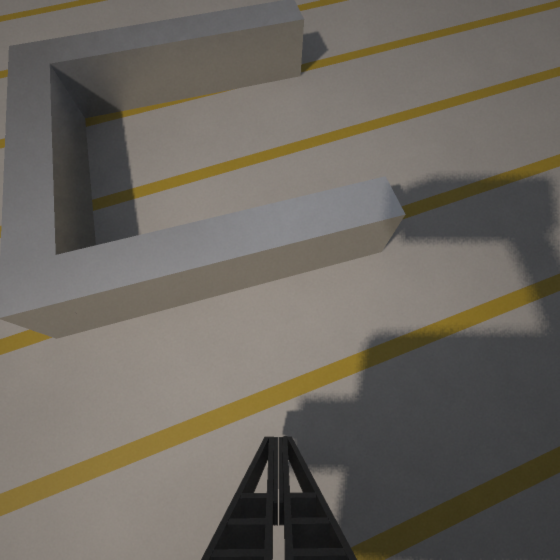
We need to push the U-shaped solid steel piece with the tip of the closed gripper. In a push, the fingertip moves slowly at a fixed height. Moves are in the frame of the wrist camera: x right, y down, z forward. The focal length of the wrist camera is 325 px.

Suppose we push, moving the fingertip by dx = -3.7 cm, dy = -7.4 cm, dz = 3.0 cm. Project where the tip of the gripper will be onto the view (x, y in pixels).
(188, 231)

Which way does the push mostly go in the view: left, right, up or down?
up

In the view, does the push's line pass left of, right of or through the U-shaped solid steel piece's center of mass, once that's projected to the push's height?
Through it

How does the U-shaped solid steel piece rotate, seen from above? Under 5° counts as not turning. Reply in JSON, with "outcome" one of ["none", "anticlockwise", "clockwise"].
{"outcome": "none"}

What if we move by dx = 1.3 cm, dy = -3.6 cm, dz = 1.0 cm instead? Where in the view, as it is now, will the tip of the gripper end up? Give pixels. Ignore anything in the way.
(316, 329)

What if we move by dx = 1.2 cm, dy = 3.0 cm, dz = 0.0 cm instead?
(315, 538)
